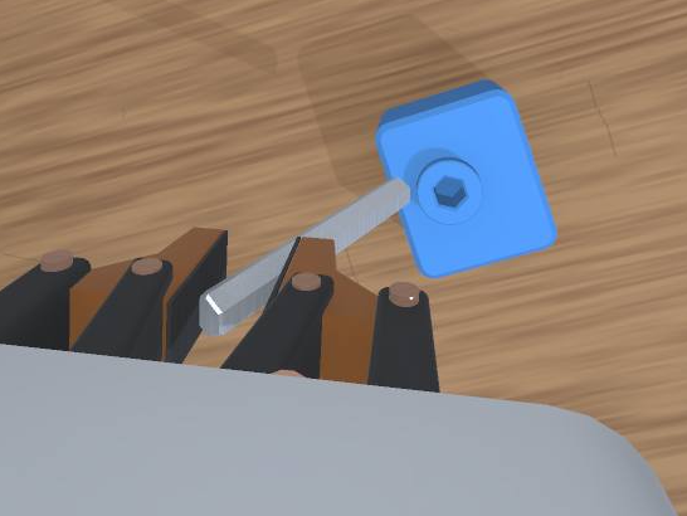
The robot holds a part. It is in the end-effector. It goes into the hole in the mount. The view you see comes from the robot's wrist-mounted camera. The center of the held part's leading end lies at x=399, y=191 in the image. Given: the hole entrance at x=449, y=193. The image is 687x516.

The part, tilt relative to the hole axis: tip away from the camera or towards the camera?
towards
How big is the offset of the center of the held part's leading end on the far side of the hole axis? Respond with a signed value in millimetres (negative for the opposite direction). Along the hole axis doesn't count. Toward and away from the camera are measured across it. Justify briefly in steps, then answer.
Tip at x=399, y=191, hole at x=449, y=193
Gap along the axis ≈ 7.7 mm
Pushed straight in, it lands at x=399, y=182
Its miss has a component of 13.3 px towards the camera
Scale that way ≈ 3.57 px/mm
Offset = 13.3 / 3.57 = 3.7 mm
Answer: -3.7
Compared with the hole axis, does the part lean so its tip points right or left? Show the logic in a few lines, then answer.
Tip at x=399, y=191
50 mm back along its center line: x=263, y=280
If it were straight, that would be at x=392, y=281
The difference has a component of 135.7 px left
At about 5.41 px/mm, that's 135.7 / 5.41 = 25.1 mm
Its tail end leans asin(25.1 / 50) = 30° that way, so its tip points right
Answer: right
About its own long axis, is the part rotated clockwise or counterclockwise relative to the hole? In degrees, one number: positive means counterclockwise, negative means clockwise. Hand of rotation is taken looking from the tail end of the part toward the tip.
-21
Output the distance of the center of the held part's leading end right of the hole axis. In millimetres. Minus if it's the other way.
-13.5
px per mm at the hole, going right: 3.7
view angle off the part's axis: 38°
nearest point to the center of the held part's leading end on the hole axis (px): x=451, y=202
